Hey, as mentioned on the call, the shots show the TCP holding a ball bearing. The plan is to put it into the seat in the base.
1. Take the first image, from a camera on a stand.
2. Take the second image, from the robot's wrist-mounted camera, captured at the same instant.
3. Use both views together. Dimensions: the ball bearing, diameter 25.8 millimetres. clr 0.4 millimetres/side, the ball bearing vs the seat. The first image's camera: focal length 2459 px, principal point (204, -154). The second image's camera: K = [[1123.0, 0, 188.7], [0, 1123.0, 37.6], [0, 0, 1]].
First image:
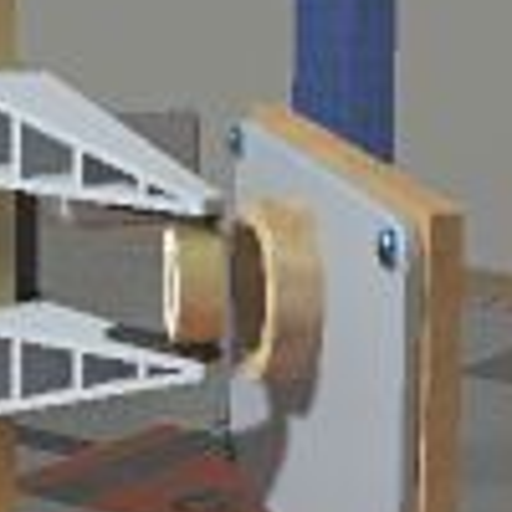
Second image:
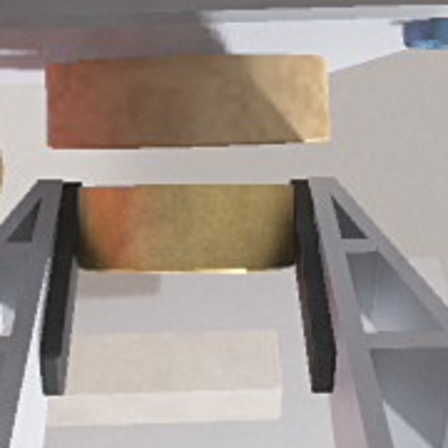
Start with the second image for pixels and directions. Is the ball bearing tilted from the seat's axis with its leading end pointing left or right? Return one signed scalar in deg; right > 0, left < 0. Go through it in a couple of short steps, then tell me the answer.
Leading end at (186, 186)
10 mm back along its center line: (186, 271)
If it were straight, that would be at (188, 270)
The difference has a component of 1.6 px left
At about 8.37 px/mm, that's 1.6 / 8.37 = 0.2 mm
Its tail end leans asin(0.2 / 10) = 1° that way, so its leading end points right
Final answer: +1
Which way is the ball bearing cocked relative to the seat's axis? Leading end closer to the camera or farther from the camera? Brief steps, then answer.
Leading end at (186, 186)
10 mm back along its center line: (186, 271)
If it were straight, that would be at (188, 270)
The difference has a component of 1.0 px closer to the camera
At about 1.15 px/mm, that's 1.0 / 1.15 = 0.9 mm
Its tail end leans asin(0.9 / 10) = 5° that way, so its leading end points farther from the camera
Final answer: farther
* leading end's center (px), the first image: (215, 280)
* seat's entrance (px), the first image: (250, 289)
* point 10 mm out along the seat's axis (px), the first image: (202, 290)
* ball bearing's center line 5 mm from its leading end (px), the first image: (191, 281)
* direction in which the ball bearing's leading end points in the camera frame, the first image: [0.99, 0.00, 0.13]
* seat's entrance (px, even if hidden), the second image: (188, 143)
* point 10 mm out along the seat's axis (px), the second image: (190, 221)
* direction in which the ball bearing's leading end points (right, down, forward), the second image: [-0.01, -0.99, 0.15]
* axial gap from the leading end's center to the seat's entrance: 4.9 mm
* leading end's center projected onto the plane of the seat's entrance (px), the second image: (184, 145)
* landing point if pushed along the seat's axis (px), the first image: (238, 280)
